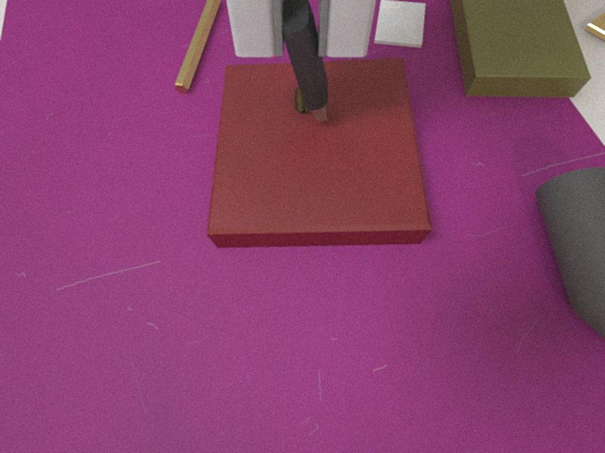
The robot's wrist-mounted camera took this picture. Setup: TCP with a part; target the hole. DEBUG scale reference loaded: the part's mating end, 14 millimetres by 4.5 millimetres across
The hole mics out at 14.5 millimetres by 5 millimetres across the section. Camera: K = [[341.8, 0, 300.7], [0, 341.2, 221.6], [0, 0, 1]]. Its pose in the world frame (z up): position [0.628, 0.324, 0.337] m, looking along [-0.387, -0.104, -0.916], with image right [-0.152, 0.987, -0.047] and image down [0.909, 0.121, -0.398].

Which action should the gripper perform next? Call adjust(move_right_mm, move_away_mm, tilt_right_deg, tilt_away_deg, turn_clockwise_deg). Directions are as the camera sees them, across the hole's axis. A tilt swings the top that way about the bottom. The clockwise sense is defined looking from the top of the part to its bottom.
adjust(-7.1, 8.5, 10, 3, 0)
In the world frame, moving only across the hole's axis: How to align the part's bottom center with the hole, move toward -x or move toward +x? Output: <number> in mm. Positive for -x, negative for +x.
7
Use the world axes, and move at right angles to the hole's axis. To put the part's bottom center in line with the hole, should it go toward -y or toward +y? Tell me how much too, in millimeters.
8 mm -y
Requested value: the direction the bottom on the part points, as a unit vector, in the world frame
[-0.08, 0.17, -0.98]
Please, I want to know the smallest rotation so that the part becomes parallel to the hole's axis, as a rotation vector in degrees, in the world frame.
[-10, -4, 0]
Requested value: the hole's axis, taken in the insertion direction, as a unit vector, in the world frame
[0.00, 0.00, -1.00]
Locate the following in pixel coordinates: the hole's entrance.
x=302, y=99
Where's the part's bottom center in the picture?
x=320, y=107
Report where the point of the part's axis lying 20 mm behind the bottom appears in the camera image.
x=310, y=70
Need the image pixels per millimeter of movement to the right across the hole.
2.4
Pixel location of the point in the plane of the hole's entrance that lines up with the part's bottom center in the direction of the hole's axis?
x=320, y=114
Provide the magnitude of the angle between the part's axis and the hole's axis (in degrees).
11
